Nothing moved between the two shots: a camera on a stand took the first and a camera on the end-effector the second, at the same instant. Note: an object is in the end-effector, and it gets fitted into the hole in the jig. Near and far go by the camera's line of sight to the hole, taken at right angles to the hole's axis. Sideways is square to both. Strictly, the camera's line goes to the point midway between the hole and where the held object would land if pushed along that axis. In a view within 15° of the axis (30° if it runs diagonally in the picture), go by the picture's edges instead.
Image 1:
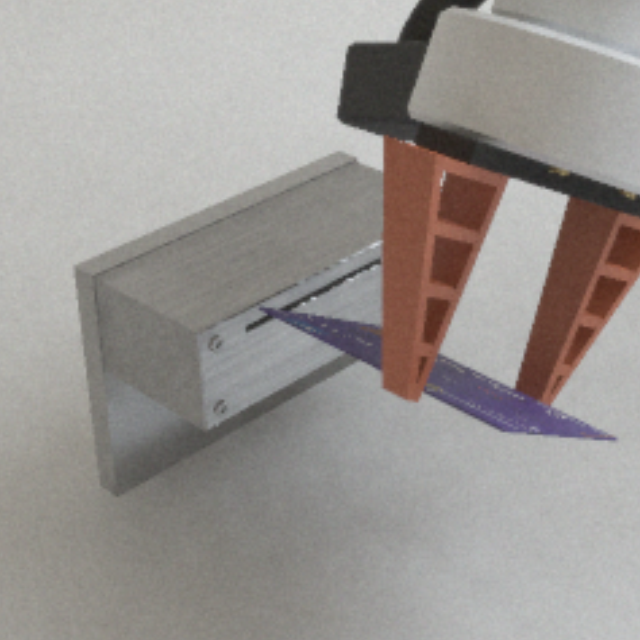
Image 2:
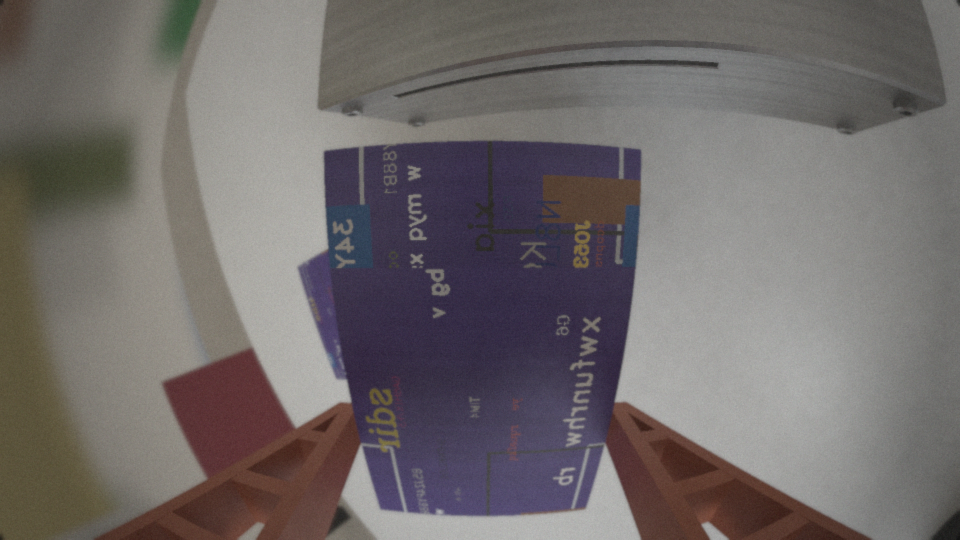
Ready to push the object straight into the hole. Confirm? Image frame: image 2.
No. Twist the object 30° counterclockwise, as seen from its back end. Shift the object 7.4 mm right and 3.9 mm toward the camera. Then push it straight in.
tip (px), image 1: (321, 317)
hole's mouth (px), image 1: (316, 293)
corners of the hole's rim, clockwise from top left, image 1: (247, 325), (380, 257), (380, 263), (247, 332)
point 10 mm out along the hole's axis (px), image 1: (340, 304)
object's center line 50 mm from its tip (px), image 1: (453, 382)
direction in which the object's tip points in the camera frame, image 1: [-0.69, -0.27, 0.67]
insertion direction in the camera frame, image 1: [-0.69, -0.27, 0.67]
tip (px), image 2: (482, 140)
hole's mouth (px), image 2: (529, 70)
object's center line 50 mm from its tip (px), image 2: (483, 412)
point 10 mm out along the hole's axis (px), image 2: (530, 132)
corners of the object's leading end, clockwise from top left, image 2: (330, 149), (634, 148), (632, 148), (332, 149)
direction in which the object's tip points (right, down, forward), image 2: [0.00, -0.97, -0.23]
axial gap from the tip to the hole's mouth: 10.7 mm
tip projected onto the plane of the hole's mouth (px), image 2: (482, 78)
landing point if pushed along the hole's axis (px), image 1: (295, 305)
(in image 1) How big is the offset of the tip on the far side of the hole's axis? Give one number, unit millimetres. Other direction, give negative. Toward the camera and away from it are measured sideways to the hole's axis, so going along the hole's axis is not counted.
-6.2
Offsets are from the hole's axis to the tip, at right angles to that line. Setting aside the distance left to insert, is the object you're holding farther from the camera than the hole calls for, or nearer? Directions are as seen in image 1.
Nearer
